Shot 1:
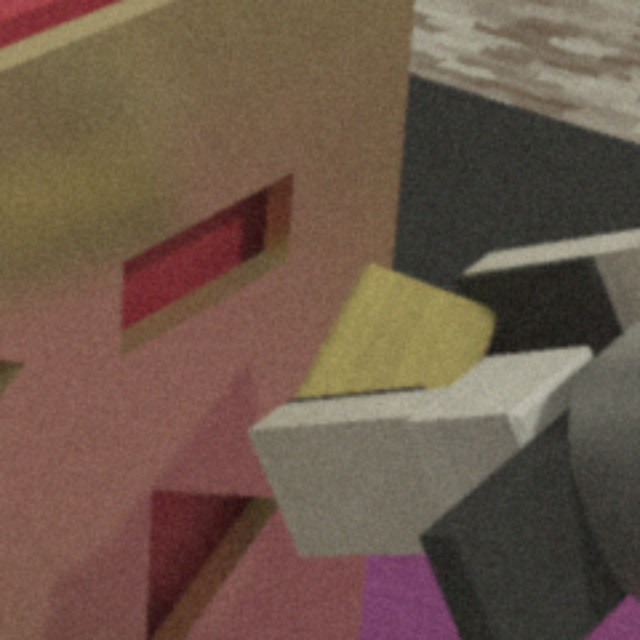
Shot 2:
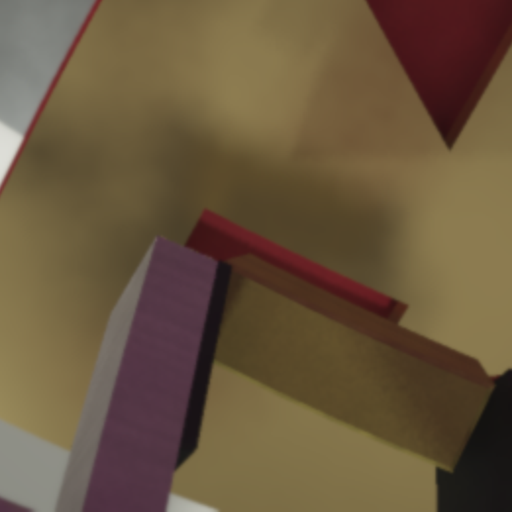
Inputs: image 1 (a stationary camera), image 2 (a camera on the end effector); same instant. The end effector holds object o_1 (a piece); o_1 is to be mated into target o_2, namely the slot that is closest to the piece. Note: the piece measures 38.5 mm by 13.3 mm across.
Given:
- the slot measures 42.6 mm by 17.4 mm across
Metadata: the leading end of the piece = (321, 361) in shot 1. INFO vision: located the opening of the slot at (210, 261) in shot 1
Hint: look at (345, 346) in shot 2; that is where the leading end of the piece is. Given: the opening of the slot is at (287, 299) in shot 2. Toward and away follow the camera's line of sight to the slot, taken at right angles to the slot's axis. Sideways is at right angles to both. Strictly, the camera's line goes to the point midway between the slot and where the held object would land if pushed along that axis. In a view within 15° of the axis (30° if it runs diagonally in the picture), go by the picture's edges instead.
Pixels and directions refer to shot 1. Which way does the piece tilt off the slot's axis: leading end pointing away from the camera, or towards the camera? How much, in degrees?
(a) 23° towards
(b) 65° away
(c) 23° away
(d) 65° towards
a

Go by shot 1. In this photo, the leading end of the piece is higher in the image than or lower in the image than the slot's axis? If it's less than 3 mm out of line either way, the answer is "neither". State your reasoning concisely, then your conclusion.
Leading end at (321, 361), slot at (210, 261)
Gap along the axis ≈ 25.8 mm
Pushed straight in, it lands at (195, 299)
Its miss has a component of 40.6 px down in the image
Scale that way ≈ 6.2 px/mm
Offset = 40.6 / 6.2 = 6.5 mm
So: lower

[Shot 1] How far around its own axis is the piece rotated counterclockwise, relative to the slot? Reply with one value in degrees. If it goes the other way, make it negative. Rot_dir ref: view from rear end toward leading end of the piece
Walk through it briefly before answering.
Across its leading end, its midline runs from (313, 389) to (329, 332)
Matched to the slot, that would run from (312, 390) to (330, 330)
So it's rolled about 3° counterclockwise
So: 3
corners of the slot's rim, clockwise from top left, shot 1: (122, 262), (294, 171), (288, 261), (119, 358)
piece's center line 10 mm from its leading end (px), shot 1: (382, 385)
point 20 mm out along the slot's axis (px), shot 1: (307, 307)
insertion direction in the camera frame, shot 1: [-0.75, -0.28, 0.60]
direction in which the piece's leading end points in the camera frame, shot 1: [-0.91, -0.33, 0.24]
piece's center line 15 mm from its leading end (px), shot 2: (340, 361)
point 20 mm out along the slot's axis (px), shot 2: (303, 349)
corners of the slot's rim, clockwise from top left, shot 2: (204, 207), (409, 305), (364, 378), (160, 288)
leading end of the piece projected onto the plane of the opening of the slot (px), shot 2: (318, 281)

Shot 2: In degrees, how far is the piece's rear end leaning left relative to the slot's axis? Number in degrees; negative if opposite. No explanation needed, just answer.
7

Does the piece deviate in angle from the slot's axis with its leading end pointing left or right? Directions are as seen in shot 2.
right
